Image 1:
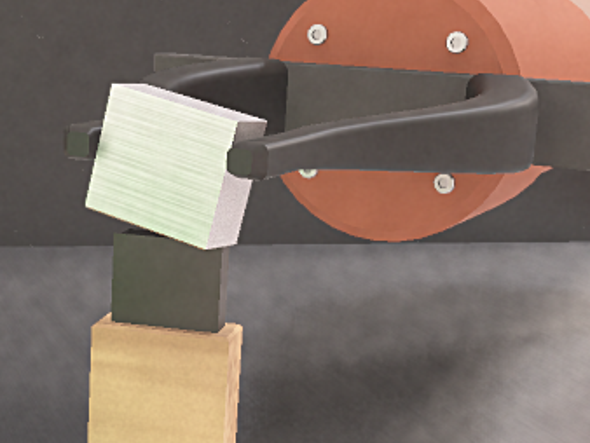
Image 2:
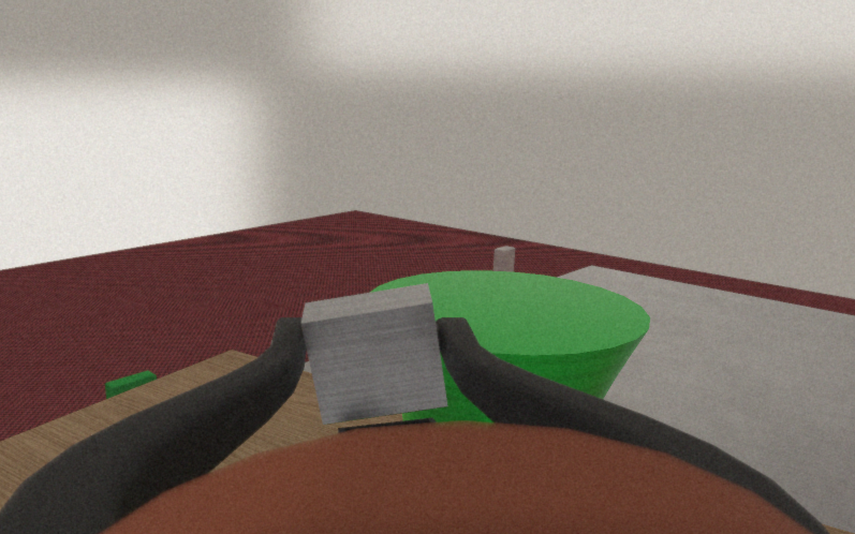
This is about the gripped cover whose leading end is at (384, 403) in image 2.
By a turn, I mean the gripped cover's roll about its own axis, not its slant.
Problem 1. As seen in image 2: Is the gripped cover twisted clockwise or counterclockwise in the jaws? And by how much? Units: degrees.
Clockwise, 2°
